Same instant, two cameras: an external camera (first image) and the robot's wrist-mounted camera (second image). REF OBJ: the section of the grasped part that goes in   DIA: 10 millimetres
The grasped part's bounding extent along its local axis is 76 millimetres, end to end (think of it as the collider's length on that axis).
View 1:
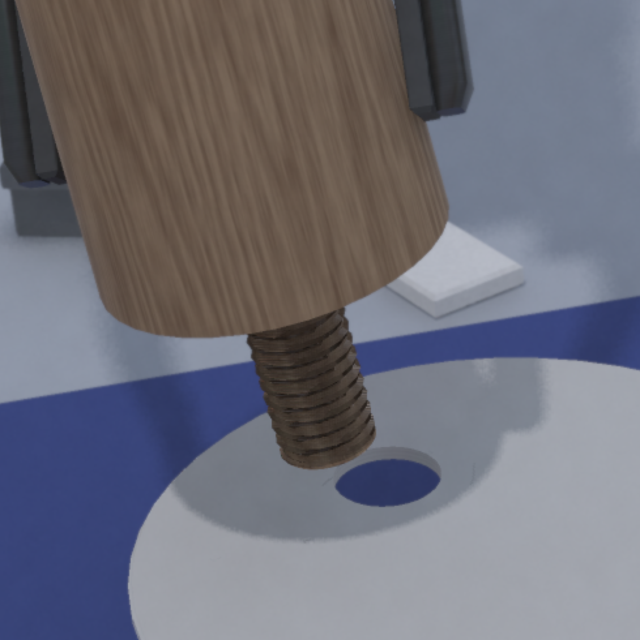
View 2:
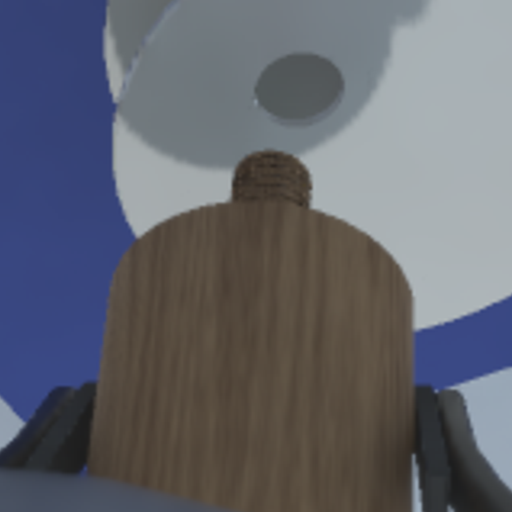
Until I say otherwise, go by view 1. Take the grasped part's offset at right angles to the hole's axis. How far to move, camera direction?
6 mm away from the camera.
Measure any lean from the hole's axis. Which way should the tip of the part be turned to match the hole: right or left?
Left
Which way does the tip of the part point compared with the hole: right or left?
Right
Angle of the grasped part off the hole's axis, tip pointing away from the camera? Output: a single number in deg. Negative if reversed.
-2
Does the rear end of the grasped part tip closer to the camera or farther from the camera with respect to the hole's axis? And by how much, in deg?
2° farther
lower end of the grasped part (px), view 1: (329, 443)
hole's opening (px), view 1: (387, 476)
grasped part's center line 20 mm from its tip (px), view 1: (279, 266)
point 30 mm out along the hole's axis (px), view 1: (368, 213)
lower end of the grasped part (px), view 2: (272, 179)
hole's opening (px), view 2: (299, 91)
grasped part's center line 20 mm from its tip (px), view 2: (264, 299)
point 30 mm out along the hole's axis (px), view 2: (337, 265)
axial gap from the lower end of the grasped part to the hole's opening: 8 mm
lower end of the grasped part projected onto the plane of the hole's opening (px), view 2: (264, 136)
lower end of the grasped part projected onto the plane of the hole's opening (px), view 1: (335, 512)
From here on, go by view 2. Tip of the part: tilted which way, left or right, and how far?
9° to the right
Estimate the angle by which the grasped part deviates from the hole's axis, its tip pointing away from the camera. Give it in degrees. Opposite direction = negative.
+2
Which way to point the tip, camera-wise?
Toward the camera.
